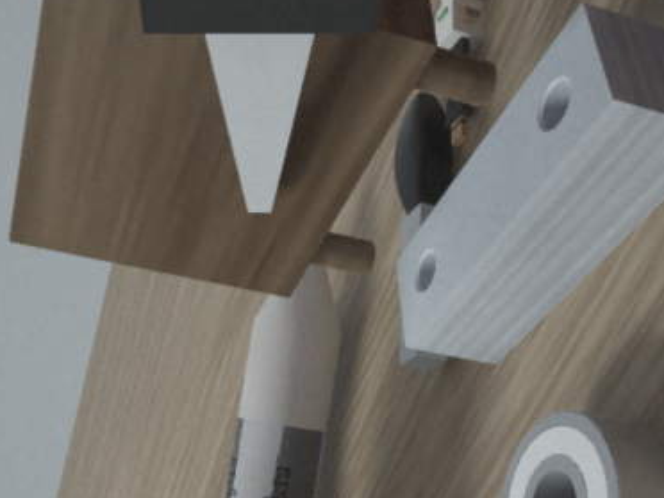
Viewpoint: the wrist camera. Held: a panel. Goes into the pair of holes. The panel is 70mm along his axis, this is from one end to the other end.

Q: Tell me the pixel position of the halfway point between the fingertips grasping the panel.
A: (259, 164)
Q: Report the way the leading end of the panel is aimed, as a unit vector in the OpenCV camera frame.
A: [0.95, 0.17, 0.26]
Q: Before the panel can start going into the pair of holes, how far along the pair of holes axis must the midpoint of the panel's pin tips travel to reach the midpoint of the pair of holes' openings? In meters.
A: 0.0124 m
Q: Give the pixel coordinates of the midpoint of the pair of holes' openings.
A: (482, 196)
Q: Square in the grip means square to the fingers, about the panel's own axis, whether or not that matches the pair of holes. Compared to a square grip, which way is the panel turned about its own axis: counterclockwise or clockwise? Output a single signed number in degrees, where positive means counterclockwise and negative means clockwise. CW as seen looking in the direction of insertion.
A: 0
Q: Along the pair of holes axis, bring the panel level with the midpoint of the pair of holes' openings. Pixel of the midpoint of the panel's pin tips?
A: (482, 196)
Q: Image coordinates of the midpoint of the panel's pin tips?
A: (422, 181)
